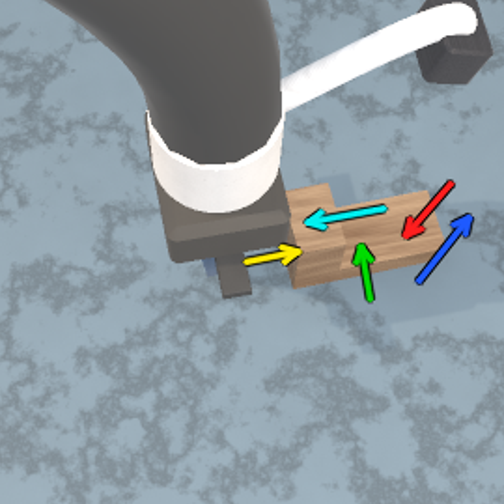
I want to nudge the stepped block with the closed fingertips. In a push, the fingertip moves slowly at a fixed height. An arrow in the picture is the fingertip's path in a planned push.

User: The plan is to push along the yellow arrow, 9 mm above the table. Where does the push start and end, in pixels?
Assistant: From (246, 261) to (297, 251)

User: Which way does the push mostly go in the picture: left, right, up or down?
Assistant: right

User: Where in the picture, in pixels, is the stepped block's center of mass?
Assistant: (342, 236)

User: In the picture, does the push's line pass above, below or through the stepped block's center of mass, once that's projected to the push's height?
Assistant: Through it

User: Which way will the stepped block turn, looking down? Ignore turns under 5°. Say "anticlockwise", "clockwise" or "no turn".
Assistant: no turn
